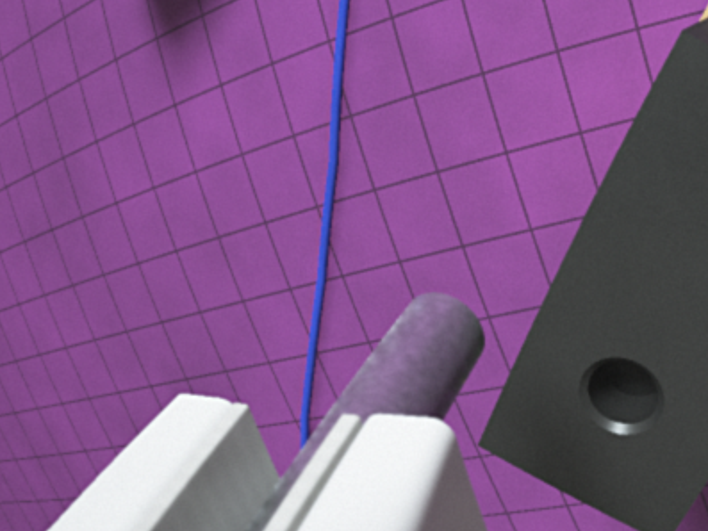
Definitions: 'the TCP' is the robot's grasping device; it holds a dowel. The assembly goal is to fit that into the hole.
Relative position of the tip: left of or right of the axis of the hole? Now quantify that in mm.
left, 14.2 mm
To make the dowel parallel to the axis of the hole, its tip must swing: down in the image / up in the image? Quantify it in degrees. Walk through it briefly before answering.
Tip at [444, 331]
10 mm back along its center line: [415, 374]
If it were straight, that would be at [412, 365]
The difference has a component of 9.8 px down in the image
At about 7.46 px/mm, that's 9.8 / 7.46 = 1.3 mm
Its tail end leans asin(1.3 / 10) = 7° that way, so its tip points up in the image
So: down, 7 degrees
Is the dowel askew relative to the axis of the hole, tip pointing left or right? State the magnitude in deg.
0 degrees
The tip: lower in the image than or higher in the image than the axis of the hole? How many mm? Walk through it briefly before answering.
Tip at [444, 331], hole at [621, 396]
Gap along the axis ≈ 32.9 mm
Pushed straight in, it lands at [524, 248]
Its miss has a component of 147.7 px up in the image
Scale that way ≈ 5.46 px/mm
Offset = 147.7 / 5.46 = 27.1 mm
So: higher, 27.1 mm
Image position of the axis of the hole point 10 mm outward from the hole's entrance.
[607, 426]
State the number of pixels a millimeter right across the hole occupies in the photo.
5.6
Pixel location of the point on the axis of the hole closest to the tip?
[571, 508]
